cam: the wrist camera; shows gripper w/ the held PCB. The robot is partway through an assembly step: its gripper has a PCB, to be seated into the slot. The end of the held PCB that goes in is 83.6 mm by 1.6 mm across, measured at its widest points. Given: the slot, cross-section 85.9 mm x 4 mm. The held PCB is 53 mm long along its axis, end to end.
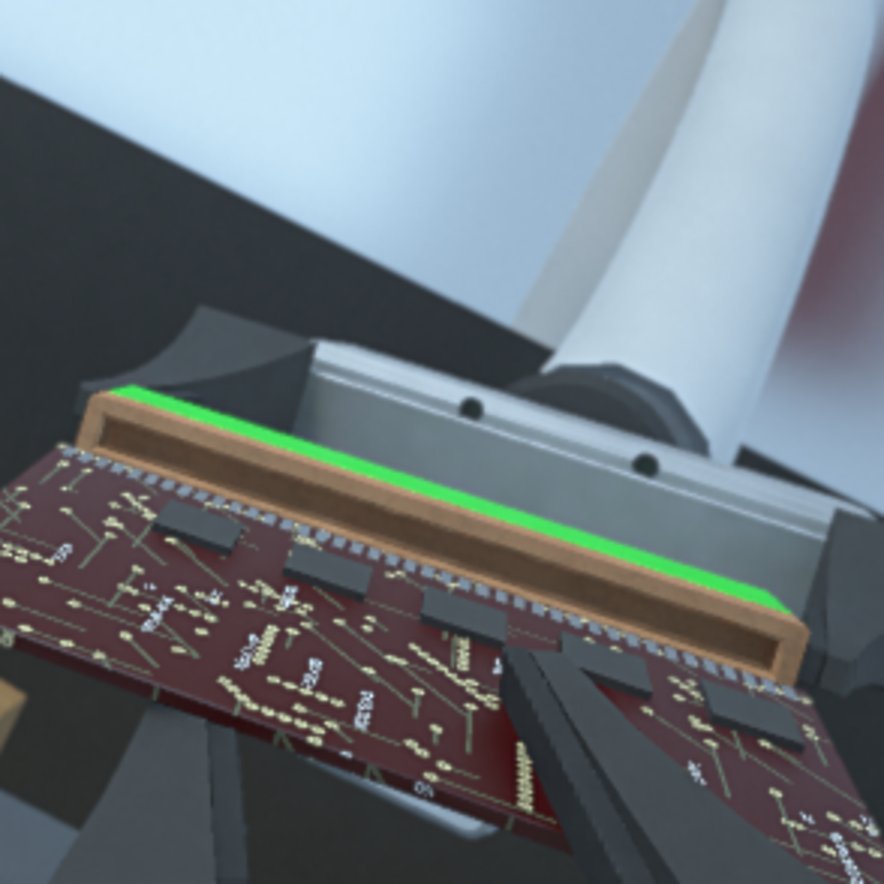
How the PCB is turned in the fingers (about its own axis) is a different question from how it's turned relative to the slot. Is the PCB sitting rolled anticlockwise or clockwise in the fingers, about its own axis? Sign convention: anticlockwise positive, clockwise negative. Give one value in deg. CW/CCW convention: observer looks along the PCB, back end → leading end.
-14
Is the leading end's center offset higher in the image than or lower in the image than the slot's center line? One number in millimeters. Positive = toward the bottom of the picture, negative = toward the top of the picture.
-0.1
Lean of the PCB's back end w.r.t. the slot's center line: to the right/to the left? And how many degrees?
Left, 2°
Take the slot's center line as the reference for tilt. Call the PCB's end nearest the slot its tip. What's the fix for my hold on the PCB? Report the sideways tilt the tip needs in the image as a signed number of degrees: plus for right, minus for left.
-2°
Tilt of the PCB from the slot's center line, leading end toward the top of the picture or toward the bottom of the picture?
Up
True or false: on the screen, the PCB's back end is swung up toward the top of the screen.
False
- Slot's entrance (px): [420, 539]
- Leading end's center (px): [411, 567]
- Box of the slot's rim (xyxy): [96, 418, 781, 674]
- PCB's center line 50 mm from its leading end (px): [374, 757]
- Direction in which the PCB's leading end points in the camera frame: [0.25, -0.09, 0.96]
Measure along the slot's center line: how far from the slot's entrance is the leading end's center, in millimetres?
Unclear when looking along the axis: about 19 to 40 mm. A look from the side would settle it.
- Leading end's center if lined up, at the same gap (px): [414, 568]
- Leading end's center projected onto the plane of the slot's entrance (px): [416, 538]
